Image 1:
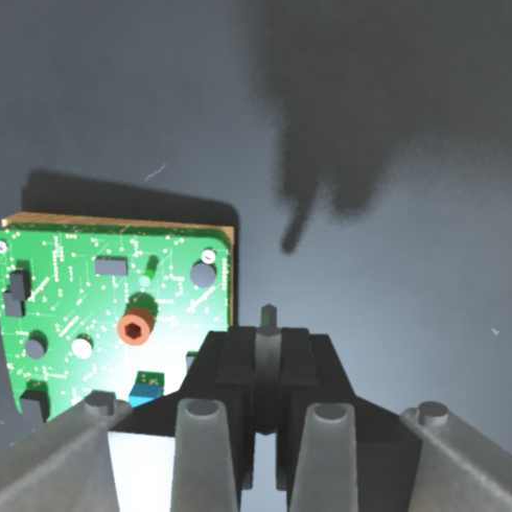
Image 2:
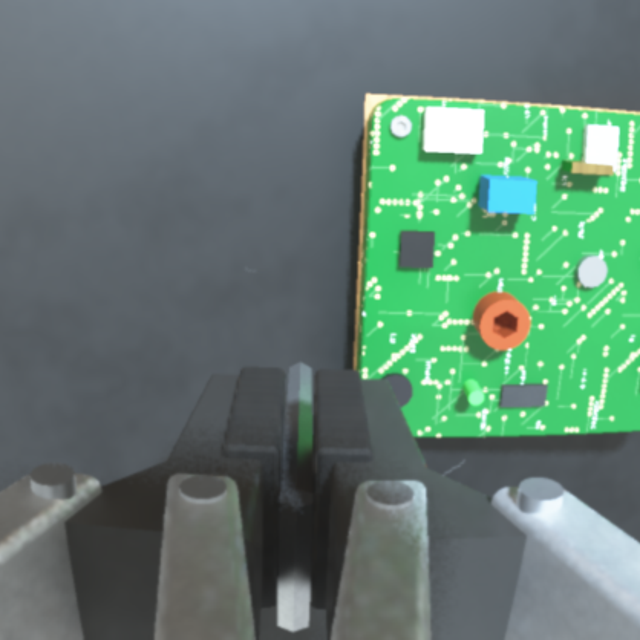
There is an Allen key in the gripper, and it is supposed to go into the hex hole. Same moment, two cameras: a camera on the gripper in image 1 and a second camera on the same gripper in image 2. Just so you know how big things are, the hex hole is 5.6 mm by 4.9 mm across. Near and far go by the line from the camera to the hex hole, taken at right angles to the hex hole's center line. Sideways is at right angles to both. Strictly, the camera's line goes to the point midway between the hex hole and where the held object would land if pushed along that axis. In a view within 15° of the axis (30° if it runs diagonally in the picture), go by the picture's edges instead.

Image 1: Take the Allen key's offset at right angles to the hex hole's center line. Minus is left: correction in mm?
-34 mm

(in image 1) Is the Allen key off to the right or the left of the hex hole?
It's off to the right.

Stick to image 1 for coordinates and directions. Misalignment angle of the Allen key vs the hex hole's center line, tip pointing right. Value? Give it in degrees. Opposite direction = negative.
0

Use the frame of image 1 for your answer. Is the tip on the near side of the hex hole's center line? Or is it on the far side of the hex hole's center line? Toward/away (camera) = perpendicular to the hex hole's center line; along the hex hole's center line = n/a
Near side

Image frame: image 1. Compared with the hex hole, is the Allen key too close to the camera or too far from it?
Too close
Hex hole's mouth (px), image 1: (133, 331)
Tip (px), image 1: (269, 311)
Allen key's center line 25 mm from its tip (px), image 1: (267, 353)
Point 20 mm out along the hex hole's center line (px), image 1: (113, 363)
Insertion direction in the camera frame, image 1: [-0.01, -0.23, 0.97]
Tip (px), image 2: (300, 373)
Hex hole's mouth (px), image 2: (505, 325)
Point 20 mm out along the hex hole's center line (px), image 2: (535, 359)
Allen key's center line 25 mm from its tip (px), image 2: (298, 428)
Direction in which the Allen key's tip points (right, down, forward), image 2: [-0.01, -0.16, 0.99]
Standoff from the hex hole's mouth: 3 mm
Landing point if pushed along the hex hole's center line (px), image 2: (300, 368)
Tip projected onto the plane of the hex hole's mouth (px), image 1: (269, 307)
